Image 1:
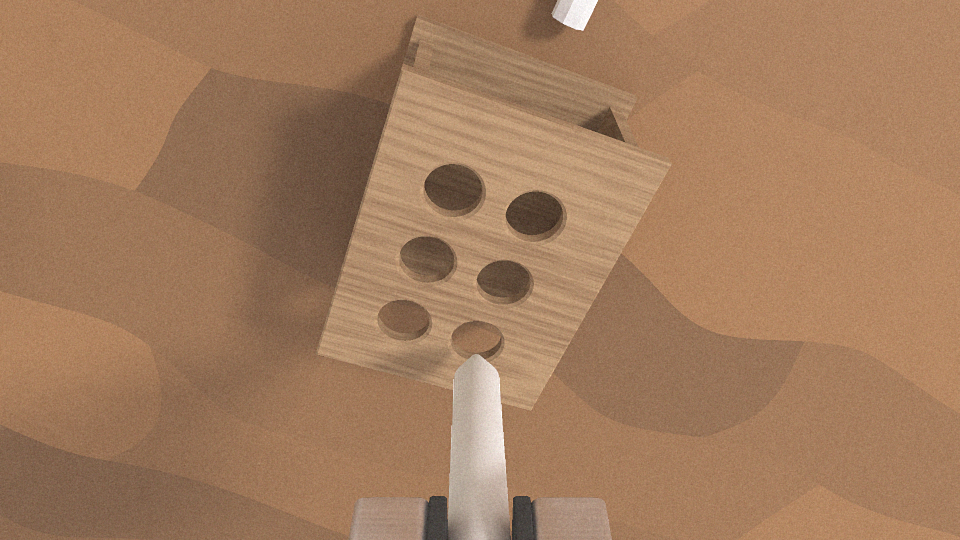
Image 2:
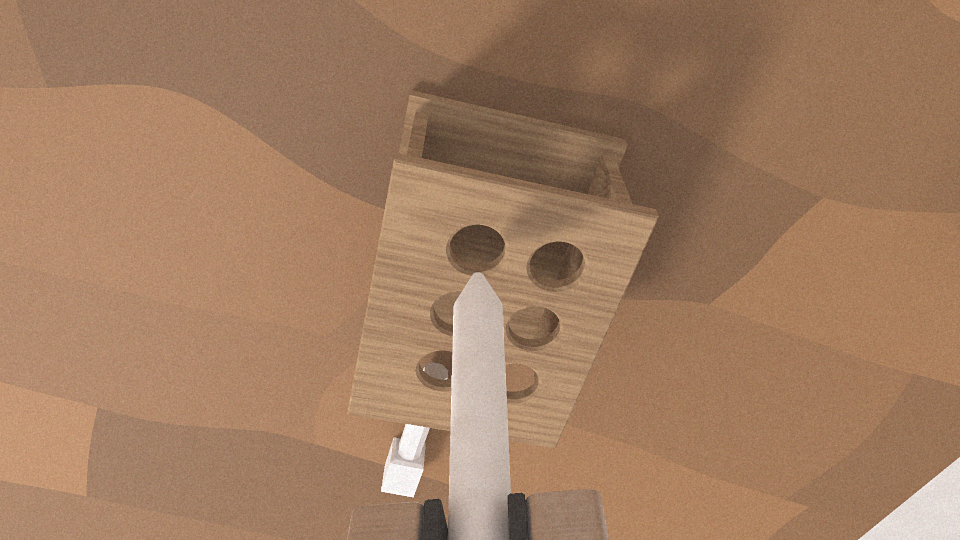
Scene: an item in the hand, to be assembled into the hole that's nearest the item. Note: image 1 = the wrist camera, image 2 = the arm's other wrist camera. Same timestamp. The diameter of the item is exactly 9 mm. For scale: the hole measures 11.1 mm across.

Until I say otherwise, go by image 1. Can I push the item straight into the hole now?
No. Tilt the item's tail end 11° further from the camera, pivoting on its leading end. Move the item 1.5 mm further from the camera. Then slide it straight in.
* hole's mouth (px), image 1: (476, 343)
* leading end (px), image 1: (476, 358)
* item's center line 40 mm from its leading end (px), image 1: (478, 493)
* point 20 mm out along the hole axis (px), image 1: (475, 410)
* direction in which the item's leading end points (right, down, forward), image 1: [-0.01, -0.39, 0.92]
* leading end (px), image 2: (477, 276)
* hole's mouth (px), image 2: (477, 250)
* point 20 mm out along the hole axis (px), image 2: (477, 313)
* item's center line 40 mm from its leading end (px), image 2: (479, 470)
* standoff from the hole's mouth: 6.8 mm
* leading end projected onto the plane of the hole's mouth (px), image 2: (477, 257)
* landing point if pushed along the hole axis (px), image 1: (476, 337)

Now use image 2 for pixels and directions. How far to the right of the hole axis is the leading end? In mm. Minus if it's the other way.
0.1
